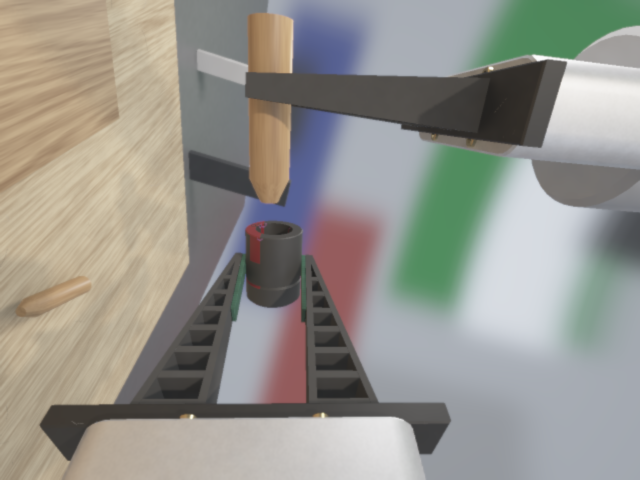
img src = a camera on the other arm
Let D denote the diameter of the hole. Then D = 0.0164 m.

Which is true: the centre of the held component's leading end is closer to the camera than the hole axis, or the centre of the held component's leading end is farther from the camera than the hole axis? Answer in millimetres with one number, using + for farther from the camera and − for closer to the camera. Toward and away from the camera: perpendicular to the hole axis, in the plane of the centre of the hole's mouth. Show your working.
Tip at (269, 201), hole at (274, 228)
Gap along the axis ≈ 13.7 mm
Pushed straight in, it lands at (268, 232)
Its miss has a component of 4.1 px closer to the camera
Scale that way ≈ 0.75 px/mm
Offset = 4.1 / 0.75 = 5.5 mm
Final answer: -5.5
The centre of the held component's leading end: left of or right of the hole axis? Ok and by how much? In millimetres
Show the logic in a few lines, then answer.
Tip at (269, 201), hole at (274, 228)
Gap along the axis ≈ 13.7 mm
Pushed straight in, it lands at (268, 232)
Its miss has a component of 5.3 px left
Scale that way ≈ 2.33 px/mm
Offset = 5.3 / 2.33 = 2.3 mm
Final answer: Left, 2.3 mm
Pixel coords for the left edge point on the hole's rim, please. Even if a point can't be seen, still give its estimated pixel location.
(255, 228)
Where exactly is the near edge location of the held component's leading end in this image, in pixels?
(269, 203)
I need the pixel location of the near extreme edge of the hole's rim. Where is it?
(274, 235)
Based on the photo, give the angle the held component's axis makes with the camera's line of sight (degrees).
76 degrees
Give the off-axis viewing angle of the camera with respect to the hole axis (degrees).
71 degrees
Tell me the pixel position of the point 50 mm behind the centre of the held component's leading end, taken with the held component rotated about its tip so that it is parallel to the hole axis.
(270, 66)
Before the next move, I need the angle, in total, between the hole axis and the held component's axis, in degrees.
0 degrees
